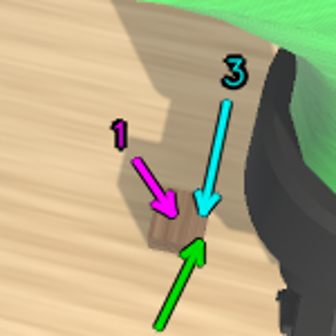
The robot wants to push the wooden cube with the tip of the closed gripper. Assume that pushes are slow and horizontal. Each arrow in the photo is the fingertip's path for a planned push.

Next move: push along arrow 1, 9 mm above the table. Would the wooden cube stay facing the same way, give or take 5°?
Yes
